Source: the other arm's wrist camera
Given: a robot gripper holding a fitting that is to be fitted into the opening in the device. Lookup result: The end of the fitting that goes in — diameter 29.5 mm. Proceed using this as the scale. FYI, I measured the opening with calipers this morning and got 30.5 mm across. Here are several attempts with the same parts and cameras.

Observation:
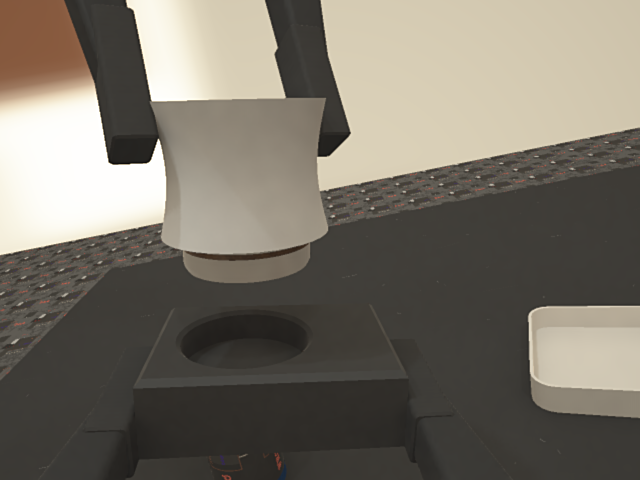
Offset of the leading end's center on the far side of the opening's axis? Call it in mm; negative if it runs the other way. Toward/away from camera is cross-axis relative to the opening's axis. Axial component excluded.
3.0

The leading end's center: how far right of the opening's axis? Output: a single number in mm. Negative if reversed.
1.1

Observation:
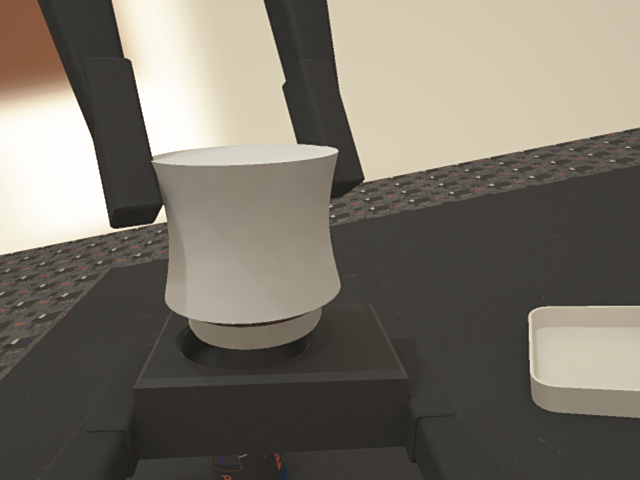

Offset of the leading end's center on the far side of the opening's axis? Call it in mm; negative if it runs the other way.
-6.2

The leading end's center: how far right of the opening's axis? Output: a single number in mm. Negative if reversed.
2.7

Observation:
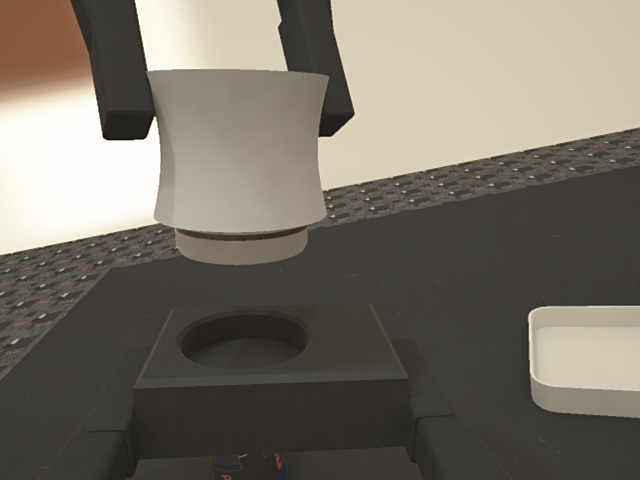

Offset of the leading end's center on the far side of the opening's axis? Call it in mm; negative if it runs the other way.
0.0

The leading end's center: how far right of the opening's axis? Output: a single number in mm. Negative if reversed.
0.0

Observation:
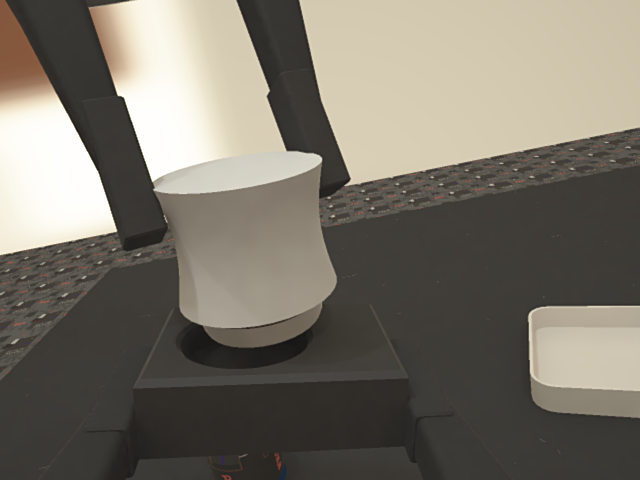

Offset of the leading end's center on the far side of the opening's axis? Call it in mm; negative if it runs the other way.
4.7

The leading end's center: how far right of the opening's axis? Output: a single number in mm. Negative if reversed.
4.6

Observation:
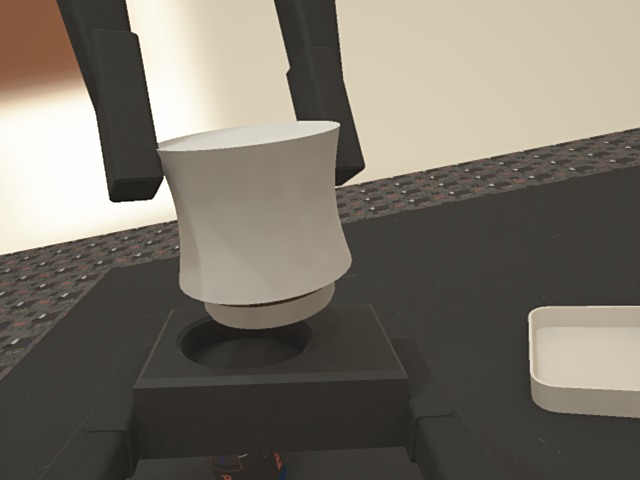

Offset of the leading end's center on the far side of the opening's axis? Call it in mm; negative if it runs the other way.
-4.1

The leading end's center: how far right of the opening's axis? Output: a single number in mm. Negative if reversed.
6.1

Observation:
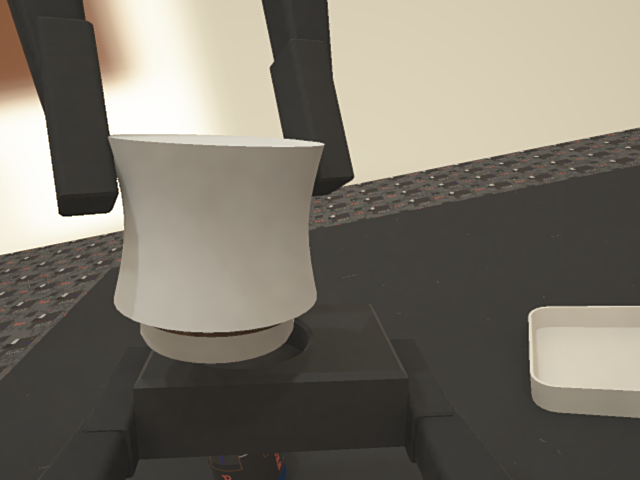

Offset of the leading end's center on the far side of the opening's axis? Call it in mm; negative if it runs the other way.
-18.3

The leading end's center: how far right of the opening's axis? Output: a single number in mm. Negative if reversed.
-5.6

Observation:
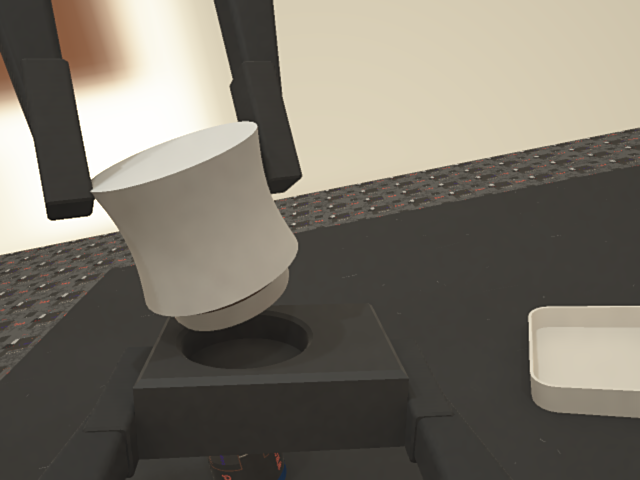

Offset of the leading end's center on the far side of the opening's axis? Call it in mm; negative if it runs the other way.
6.1

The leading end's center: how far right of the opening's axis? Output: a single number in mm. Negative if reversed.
-2.5

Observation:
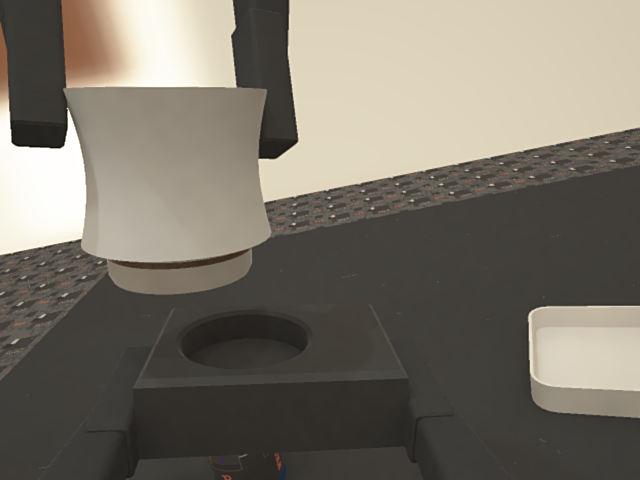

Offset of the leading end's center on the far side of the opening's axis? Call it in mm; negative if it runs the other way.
-5.7

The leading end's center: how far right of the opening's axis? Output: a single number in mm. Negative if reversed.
-13.2
